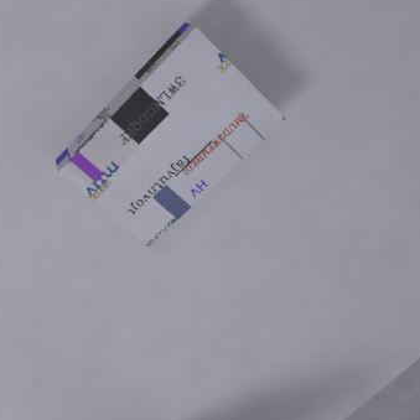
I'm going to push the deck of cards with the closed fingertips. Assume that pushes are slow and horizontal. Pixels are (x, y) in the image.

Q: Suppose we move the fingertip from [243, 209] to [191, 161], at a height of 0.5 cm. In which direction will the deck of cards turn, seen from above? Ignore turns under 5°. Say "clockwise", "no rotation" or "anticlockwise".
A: no rotation
